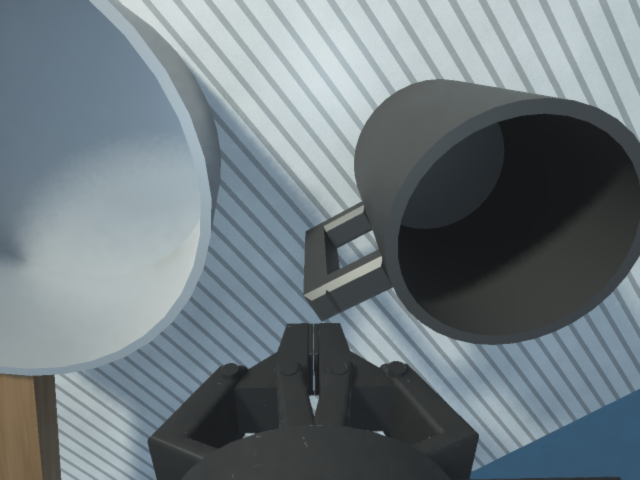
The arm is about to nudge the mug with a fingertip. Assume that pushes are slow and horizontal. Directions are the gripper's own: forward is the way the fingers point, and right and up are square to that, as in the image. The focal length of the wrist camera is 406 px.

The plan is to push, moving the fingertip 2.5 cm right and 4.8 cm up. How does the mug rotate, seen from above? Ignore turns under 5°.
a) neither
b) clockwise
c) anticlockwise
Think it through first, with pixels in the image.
The push goes from (313, 343) to (402, 201).
In the image, it goes mostly up.
The center of mass is at (441, 193). Projected to the push's height, it's at (484, 237).
The push's line passes left of the center of mass.
Pushing up, left of the center of mass, turns it clockwise.
Answer: b
